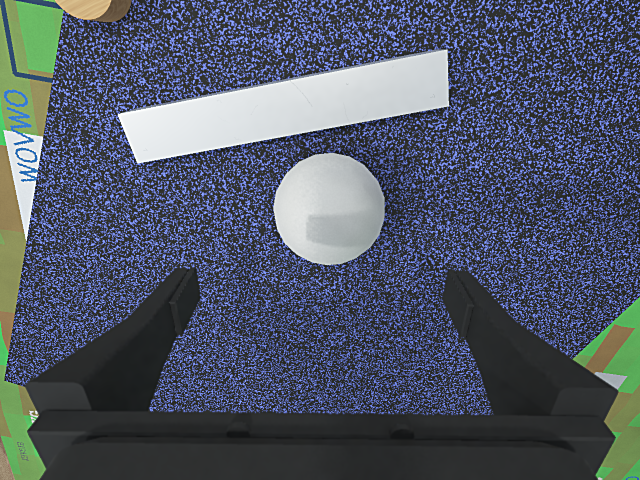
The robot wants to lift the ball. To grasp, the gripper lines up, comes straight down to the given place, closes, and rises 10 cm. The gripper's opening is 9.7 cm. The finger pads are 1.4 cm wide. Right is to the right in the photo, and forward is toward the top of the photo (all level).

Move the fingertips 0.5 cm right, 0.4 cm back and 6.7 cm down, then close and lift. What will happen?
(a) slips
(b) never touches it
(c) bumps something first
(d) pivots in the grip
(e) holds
a
